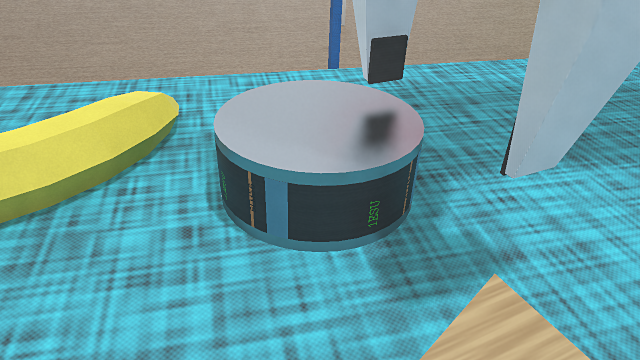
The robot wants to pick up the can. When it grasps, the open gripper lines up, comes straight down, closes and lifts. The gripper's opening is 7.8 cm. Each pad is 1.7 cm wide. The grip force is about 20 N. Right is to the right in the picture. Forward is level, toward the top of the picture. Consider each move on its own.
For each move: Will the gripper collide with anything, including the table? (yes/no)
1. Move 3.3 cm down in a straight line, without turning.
yes
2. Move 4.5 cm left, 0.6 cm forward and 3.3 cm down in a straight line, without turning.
yes
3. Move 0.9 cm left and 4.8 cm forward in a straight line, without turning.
no
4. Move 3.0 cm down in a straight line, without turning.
yes
